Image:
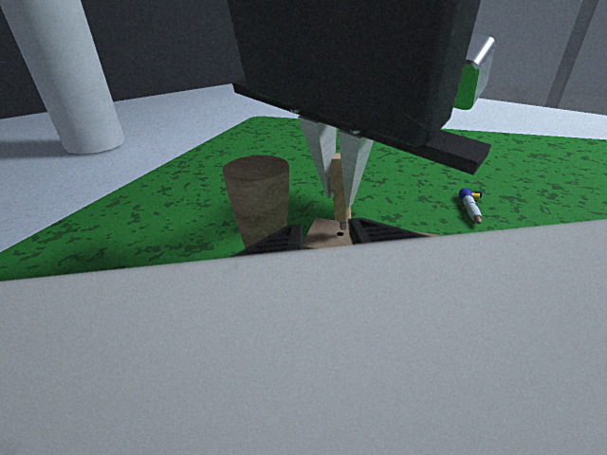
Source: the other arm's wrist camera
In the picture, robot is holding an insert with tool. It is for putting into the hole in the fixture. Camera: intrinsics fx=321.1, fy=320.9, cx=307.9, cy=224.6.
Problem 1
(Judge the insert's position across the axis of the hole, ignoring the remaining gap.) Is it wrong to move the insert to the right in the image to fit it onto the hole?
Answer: Yes
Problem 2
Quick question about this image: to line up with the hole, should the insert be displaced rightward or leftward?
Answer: It should be displaced leftward.
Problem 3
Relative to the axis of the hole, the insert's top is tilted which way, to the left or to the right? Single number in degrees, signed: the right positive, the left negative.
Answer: -4.3
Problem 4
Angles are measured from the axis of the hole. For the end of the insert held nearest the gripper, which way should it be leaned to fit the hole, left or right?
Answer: right
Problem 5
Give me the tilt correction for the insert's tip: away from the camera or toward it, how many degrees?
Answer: Away from the camera, 4.0°
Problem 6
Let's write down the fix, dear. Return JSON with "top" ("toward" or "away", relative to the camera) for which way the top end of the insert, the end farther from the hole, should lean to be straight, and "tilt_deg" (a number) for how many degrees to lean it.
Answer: {"top": "toward", "tilt_deg": 4.0}
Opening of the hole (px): (340, 233)
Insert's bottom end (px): (343, 228)
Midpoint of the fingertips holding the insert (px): (339, 201)
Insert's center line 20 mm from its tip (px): (342, 199)
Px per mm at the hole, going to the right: 1.6
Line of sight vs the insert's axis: 60.8°
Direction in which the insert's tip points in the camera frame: [0.09, 0.88, 0.47]
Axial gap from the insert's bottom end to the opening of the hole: 5.1 mm
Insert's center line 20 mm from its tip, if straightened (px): (344, 200)
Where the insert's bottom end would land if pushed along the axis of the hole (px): (342, 234)
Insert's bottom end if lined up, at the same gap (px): (340, 227)
